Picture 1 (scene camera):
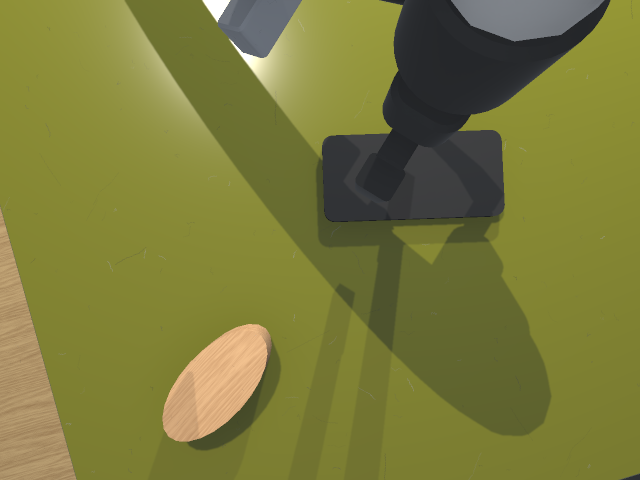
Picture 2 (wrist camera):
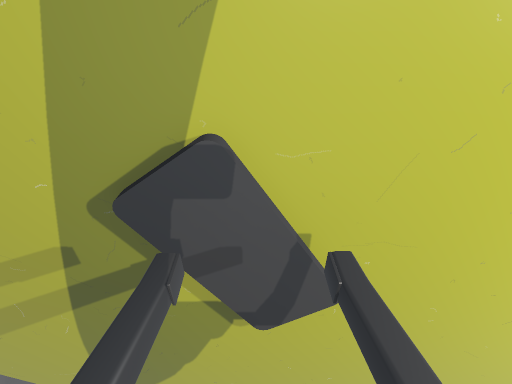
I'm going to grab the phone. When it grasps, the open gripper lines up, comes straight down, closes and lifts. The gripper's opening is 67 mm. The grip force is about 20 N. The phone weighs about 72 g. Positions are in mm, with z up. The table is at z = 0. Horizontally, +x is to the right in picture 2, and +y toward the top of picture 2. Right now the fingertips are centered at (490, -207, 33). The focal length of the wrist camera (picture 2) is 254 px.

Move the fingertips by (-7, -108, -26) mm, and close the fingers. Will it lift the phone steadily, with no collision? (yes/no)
no
